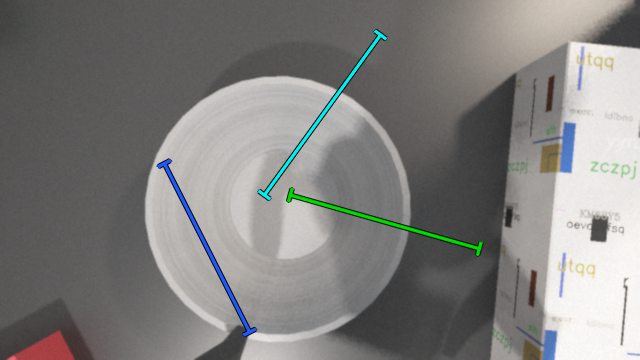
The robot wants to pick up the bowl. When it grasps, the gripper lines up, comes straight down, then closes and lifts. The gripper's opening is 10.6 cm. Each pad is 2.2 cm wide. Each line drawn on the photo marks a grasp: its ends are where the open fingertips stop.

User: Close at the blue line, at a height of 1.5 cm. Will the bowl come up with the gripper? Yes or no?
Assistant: No

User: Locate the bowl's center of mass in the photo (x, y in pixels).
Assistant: (282, 205)
